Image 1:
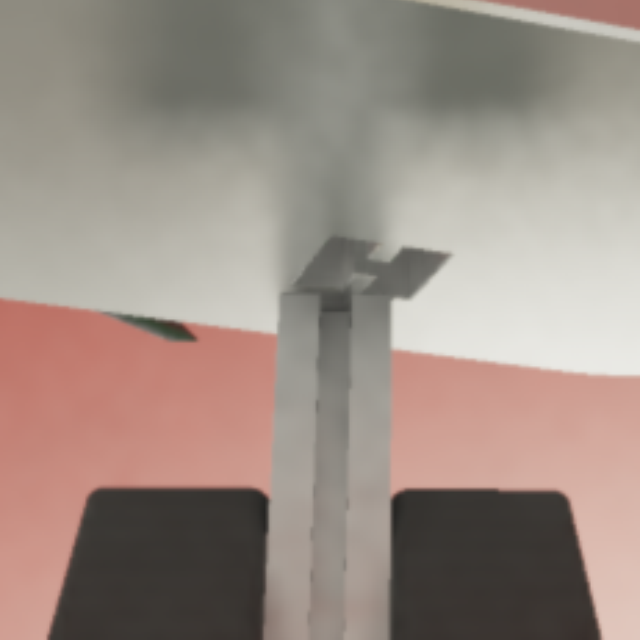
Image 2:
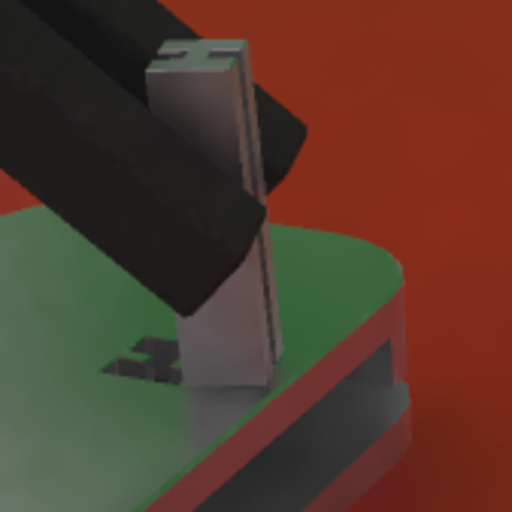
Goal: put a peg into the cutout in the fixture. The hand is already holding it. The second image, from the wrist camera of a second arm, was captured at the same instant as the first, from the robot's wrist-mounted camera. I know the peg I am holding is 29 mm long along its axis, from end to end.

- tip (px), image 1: (335,316)
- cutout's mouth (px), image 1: (372,269)
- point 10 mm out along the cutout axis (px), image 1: (370,428)
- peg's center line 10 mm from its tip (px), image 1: (331,468)
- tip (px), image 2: (234,369)
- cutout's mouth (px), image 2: (160,360)
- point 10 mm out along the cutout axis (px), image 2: (152,253)
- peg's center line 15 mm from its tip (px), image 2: (215,207)
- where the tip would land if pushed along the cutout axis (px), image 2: (234,372)
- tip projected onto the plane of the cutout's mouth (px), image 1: (335,311)

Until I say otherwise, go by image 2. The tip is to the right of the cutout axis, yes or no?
yes

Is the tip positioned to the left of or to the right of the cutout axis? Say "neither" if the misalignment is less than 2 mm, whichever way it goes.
right

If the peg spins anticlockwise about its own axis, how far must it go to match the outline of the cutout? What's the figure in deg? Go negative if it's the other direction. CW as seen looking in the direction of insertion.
-18

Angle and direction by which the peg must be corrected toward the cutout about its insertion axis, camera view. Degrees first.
18° clockwise

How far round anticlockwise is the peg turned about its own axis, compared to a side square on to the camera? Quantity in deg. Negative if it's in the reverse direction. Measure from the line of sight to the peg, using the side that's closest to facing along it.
-14

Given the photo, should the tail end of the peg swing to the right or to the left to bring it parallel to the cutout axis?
right

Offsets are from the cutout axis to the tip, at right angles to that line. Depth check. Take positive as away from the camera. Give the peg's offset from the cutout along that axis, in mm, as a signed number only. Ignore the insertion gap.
-3.8

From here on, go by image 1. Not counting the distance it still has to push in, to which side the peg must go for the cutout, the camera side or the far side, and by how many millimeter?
To the camera side, 6.8 mm.

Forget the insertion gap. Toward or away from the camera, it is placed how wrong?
Too far away from the camera
